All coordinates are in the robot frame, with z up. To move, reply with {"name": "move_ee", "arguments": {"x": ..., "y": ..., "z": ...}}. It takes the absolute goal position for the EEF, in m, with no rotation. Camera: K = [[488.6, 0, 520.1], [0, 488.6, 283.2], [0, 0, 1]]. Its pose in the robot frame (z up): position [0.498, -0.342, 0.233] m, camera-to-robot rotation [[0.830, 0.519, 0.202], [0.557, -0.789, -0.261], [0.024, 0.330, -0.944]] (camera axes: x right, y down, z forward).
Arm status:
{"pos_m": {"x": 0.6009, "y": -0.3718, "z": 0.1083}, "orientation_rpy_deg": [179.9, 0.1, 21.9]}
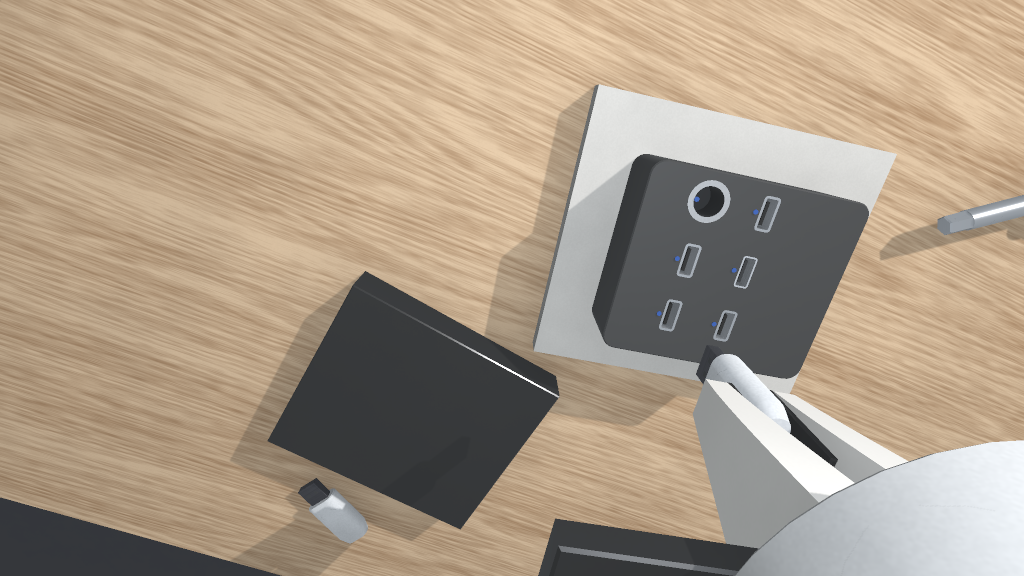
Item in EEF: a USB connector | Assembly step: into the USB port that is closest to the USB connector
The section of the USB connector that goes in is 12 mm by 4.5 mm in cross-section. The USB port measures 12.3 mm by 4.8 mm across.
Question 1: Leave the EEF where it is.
{"name": "move_ee", "arguments": {"x": 0.6009, "y": -0.3718, "z": 0.1083}}

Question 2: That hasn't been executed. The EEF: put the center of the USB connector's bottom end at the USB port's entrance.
{"name": "move_ee", "arguments": {"x": 0.6009, "y": -0.3719, "z": 0.0677}}

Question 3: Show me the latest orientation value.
[179.9, 0.1, 21.9]
